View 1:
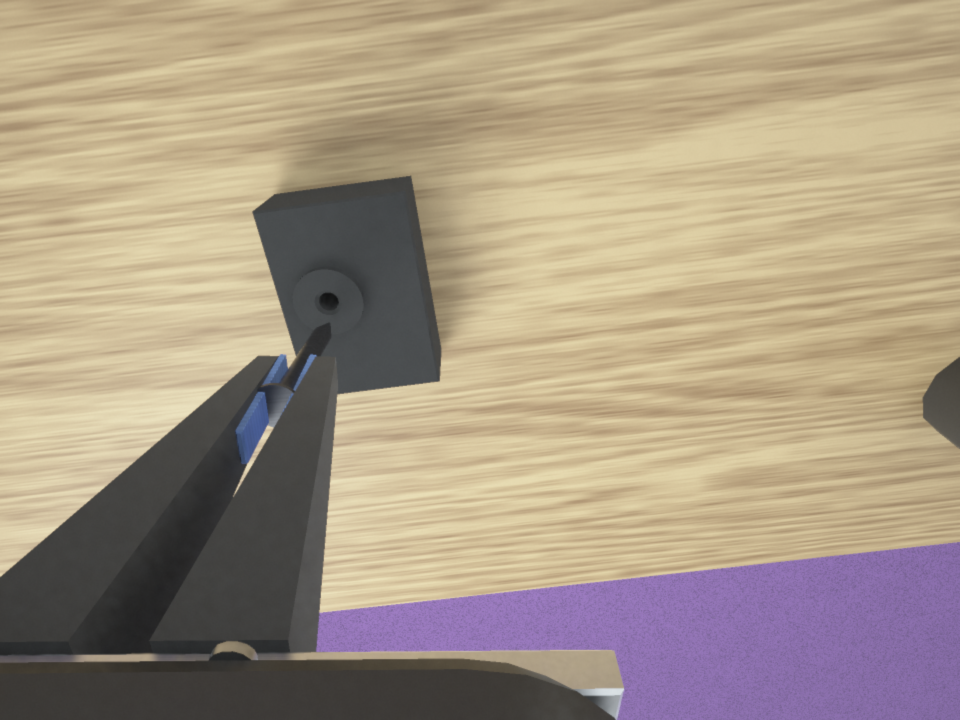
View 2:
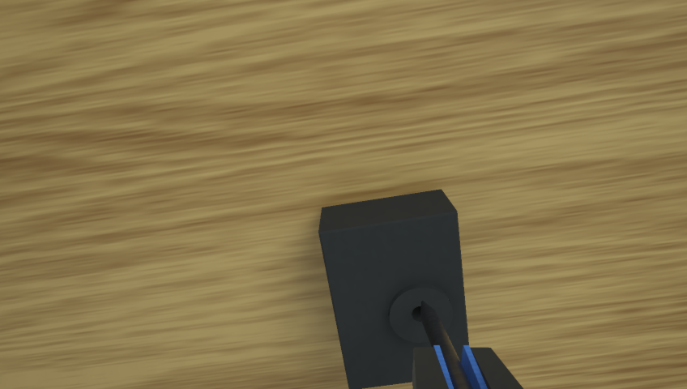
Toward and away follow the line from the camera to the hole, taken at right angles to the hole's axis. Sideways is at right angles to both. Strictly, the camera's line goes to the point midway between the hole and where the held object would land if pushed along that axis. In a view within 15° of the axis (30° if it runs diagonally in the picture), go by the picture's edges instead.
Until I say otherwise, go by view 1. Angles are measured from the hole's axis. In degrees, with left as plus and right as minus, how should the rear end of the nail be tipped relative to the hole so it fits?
-3°

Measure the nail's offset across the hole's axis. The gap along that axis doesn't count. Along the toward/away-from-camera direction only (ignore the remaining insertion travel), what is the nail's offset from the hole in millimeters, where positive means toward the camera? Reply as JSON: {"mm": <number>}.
{"mm": -5.5}

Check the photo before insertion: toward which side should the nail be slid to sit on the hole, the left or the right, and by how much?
The left, 3.0 mm
